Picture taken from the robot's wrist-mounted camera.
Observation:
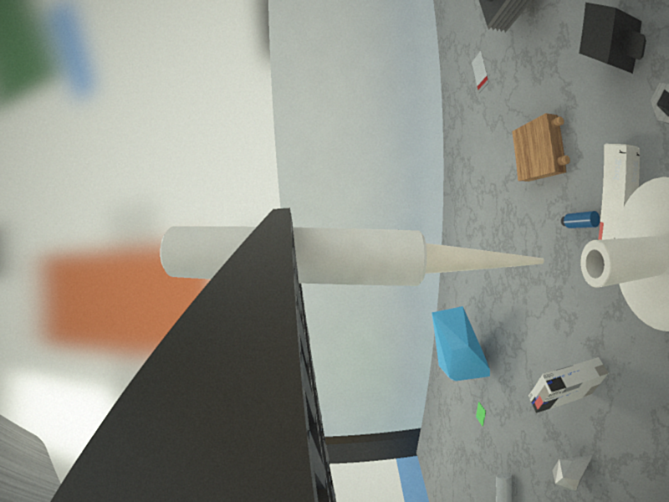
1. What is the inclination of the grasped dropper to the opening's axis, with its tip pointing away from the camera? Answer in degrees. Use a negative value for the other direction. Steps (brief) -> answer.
Tip at (542, 260)
50 mm back along its center line: (391, 257)
If it were straight, that would be at (392, 272)
The difference has a component of 0.9 px away from the camera
At about 0.65 px/mm, that's 0.9 / 0.65 = 1.4 mm
Its rear end leans asin(1.4 / 50) = 2° that way, so its tip points towards the camera
Answer: -2

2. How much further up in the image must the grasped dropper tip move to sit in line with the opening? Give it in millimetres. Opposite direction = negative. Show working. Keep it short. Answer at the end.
Tip at (542, 260), opening at (594, 263)
Gap along the axis ≈ 23.8 mm
Pushed straight in, it lands at (591, 256)
Its miss has a component of 8.1 px up in the image
Scale that way ≈ 2.88 px/mm
Offset = 8.1 / 2.88 = 2.8 mm
Answer: -2.8

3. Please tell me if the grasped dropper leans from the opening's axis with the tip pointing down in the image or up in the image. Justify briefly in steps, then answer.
Tip at (542, 260)
50 mm back along its center line: (391, 257)
If it were straight, that would be at (392, 272)
The difference has a component of 15.5 px up in the image
At about 3.59 px/mm, that's 15.5 / 3.59 = 4.3 mm
Its rear end leans asin(4.3 / 50) = 5° that way, so its tip points down in the image
Answer: down
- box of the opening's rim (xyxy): [585, 249, 604, 278]
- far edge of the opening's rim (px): (585, 264)
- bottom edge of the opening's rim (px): (595, 278)
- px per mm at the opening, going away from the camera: 1.9
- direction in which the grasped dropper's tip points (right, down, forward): [1.00, 0.03, -0.03]
